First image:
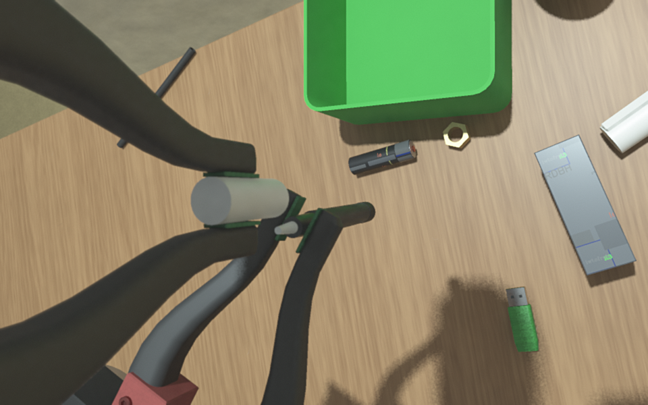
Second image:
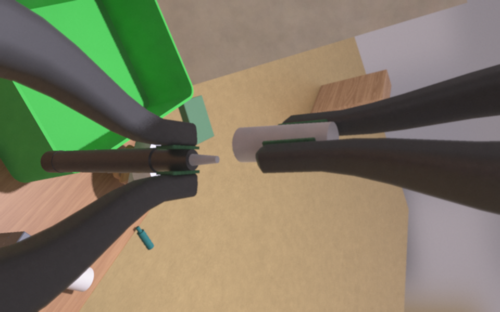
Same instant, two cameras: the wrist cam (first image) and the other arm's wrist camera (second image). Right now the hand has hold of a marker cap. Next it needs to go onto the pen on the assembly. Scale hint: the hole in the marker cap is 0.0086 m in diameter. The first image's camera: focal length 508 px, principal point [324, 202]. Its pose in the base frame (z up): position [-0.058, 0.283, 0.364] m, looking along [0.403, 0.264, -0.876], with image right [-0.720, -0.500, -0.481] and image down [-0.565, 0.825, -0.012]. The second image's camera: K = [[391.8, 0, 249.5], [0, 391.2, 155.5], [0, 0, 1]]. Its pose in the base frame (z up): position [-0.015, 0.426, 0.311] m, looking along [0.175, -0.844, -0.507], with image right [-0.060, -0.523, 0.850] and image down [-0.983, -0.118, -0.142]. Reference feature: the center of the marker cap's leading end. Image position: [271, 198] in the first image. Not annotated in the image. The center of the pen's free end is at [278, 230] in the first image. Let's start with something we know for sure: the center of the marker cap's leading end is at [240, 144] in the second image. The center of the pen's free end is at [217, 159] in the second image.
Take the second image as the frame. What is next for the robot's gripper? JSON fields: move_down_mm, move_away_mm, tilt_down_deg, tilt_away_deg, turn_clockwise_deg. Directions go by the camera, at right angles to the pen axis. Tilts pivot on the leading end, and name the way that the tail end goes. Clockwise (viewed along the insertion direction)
{"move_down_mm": 4.2, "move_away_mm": -8.3, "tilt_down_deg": 0, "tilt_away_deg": -1, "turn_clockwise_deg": 0}
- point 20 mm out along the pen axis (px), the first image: [240, 238]
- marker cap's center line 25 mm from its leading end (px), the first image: [221, 200]
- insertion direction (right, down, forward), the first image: [0.38, -0.05, 0.92]
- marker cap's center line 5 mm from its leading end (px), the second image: [255, 144]
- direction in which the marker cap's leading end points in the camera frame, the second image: [-0.87, 0.02, 0.50]
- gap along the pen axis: 3 mm
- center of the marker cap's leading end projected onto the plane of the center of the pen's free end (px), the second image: [232, 145]
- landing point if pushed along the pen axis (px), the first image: [276, 197]
